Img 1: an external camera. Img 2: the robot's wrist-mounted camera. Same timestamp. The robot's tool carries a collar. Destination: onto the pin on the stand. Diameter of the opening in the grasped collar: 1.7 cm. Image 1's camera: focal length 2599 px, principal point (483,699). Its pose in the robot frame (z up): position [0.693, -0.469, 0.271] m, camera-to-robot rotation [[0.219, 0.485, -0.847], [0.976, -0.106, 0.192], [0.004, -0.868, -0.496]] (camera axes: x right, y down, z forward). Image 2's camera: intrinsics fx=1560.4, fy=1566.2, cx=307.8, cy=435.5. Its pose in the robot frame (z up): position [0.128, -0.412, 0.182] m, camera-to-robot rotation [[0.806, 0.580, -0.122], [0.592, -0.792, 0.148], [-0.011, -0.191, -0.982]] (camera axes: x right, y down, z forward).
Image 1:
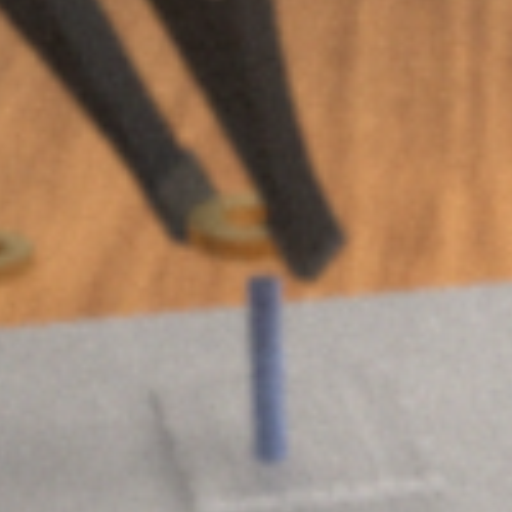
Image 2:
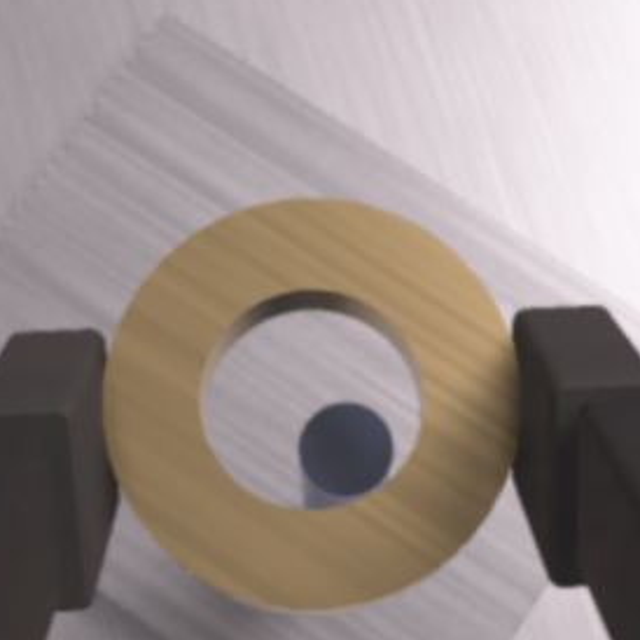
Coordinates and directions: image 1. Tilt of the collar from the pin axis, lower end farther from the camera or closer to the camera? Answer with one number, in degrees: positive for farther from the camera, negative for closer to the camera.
0
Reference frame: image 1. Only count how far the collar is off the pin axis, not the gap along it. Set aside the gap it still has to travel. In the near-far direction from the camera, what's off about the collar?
It's too far from the camera.
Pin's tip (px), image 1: (263,280)
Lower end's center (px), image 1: (256,240)
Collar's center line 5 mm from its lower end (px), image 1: (255,219)
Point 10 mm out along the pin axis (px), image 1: (261,239)
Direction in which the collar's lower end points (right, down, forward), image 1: [0.00, 0.87, 0.50]
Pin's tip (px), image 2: (346,449)
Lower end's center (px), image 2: (312,414)
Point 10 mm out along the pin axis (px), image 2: (347,425)
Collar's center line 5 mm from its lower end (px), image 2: (312,400)
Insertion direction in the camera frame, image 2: [0.01, 0.19, 0.98]
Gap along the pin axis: 8.9 mm
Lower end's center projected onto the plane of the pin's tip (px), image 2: (313,436)
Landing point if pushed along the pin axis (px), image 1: (258,276)
